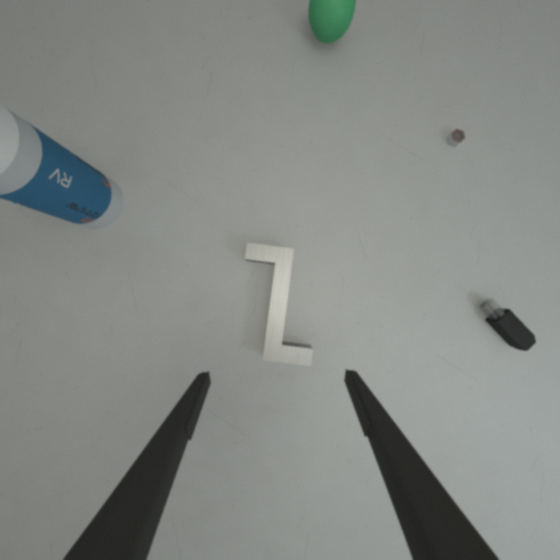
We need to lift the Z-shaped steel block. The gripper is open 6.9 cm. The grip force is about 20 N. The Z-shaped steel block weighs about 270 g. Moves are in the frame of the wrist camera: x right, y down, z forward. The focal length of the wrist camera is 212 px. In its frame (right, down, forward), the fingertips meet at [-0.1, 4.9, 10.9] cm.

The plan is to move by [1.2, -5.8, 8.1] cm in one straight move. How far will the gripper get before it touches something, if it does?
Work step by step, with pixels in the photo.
Path of the gripper's tip: [277, 375] to [292, 269]
Height above the table: 9.1 cm to 1.3 cm
Nothing is in the way.
Answer: All the way

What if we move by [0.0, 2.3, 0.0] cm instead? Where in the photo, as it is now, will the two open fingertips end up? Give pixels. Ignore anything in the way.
[210, 421] and [344, 418]

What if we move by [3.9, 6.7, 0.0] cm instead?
[285, 507] and [419, 504]

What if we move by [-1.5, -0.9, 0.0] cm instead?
[181, 359] and [316, 357]

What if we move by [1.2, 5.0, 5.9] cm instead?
[249, 405] and [336, 404]

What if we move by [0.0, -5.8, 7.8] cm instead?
[239, 270] and [317, 269]

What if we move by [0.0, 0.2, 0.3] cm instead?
[212, 377] and [342, 375]

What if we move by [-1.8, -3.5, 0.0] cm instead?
[175, 307] and [310, 306]

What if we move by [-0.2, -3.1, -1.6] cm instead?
[193, 322] and [351, 320]
